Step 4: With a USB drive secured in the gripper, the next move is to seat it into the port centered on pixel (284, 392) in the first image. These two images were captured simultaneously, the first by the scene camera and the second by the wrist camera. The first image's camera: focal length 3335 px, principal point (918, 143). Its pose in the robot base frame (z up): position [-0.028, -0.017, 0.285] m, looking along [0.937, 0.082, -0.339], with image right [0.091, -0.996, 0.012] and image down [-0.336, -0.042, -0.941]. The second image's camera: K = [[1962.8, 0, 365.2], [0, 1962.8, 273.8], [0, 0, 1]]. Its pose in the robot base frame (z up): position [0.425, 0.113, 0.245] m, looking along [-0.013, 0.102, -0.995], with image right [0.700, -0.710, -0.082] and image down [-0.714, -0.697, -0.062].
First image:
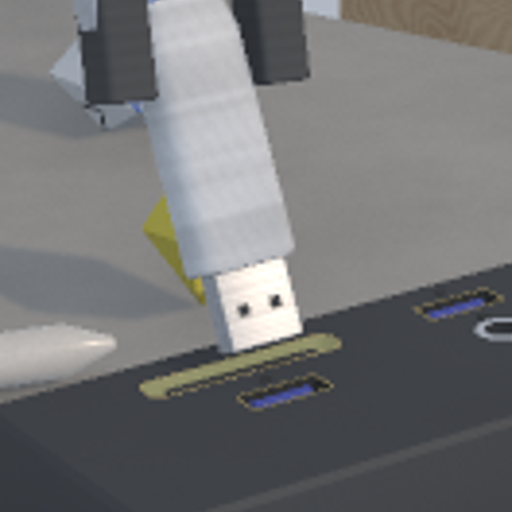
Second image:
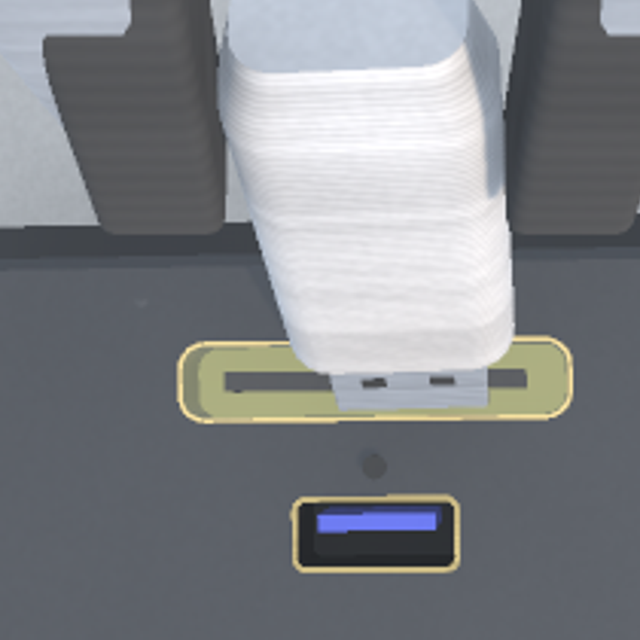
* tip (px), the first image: (262, 343)
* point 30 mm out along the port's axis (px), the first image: (273, 200)
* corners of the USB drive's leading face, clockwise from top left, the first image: (220, 355), (290, 334), (304, 332), (233, 353)
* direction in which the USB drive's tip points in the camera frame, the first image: [0.24, 0.97, 0.05]
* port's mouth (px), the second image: (375, 534)
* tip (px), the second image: (413, 383)
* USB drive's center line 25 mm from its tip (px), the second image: (387, 243)
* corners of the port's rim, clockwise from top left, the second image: (297, 502), (454, 500), (455, 566), (297, 567)
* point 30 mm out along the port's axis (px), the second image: (340, 565)
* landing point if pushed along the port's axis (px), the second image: (415, 383)
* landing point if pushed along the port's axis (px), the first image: (263, 360)

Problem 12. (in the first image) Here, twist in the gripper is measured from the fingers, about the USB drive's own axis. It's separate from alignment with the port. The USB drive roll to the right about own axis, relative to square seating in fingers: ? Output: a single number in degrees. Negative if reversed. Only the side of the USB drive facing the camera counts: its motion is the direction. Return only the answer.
0

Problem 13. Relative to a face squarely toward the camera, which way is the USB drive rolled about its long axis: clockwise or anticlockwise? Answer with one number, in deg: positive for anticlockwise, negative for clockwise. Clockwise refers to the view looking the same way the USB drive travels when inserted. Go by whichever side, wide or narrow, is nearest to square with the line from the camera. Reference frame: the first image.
27

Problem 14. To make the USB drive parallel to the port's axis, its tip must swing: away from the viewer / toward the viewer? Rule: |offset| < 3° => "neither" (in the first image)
away

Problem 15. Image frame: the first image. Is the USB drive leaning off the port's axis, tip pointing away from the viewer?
no

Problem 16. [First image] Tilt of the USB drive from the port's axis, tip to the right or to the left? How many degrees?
11° right

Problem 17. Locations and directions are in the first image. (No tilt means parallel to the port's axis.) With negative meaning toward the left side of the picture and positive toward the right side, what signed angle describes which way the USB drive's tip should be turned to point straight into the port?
-11°

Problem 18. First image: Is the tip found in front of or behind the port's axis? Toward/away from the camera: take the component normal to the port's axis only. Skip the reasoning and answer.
behind

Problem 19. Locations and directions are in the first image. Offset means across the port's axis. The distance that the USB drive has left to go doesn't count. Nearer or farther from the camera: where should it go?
nearer
